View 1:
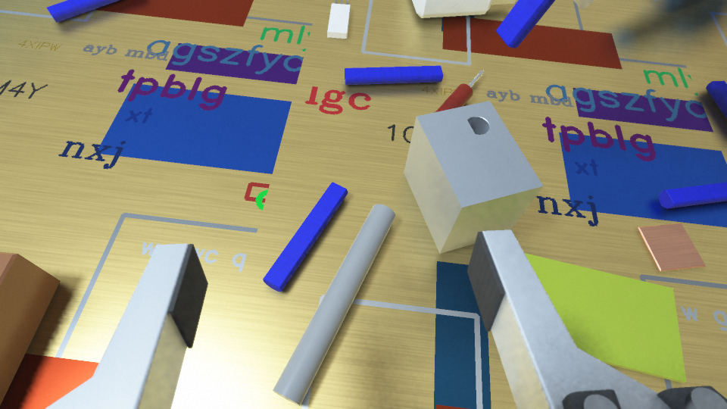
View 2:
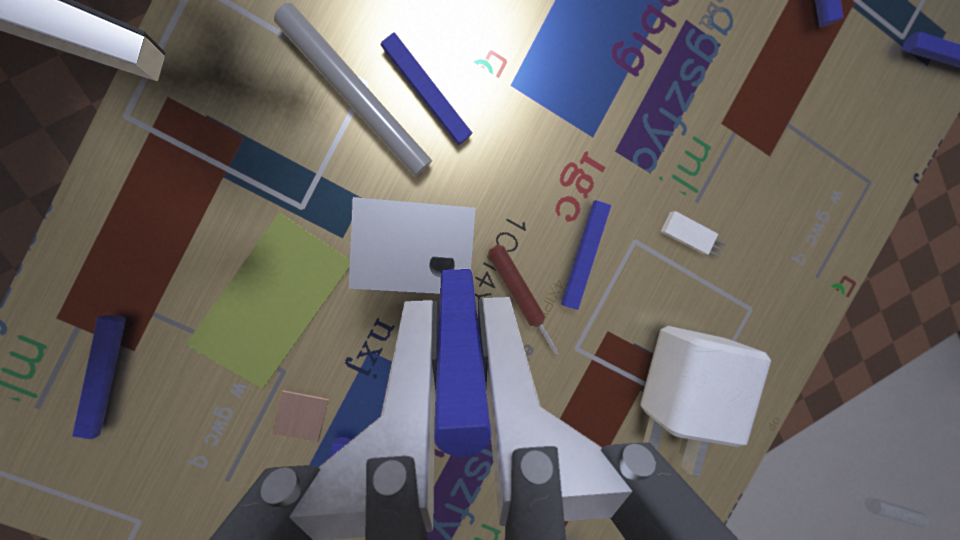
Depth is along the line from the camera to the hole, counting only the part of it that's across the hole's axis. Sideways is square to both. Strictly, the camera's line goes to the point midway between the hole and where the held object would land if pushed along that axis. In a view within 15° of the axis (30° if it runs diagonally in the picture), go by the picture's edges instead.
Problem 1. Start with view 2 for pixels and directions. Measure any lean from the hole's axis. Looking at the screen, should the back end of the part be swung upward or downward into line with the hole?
upward
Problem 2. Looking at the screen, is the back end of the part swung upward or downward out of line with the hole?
downward
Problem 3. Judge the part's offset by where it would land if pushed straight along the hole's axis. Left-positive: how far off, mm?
-2.9 mm
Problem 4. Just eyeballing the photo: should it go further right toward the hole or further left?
It should go further left.
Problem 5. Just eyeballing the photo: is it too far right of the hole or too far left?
It's too far right.
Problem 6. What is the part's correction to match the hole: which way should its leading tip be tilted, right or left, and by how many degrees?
Left, 3 degrees
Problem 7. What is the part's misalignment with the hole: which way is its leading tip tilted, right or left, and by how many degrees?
Right, 3 degrees
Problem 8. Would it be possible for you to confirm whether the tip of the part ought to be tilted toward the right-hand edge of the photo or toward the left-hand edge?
It ought to be tilted toward the left-hand edge.
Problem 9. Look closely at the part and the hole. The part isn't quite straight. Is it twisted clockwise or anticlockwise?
anticlockwise
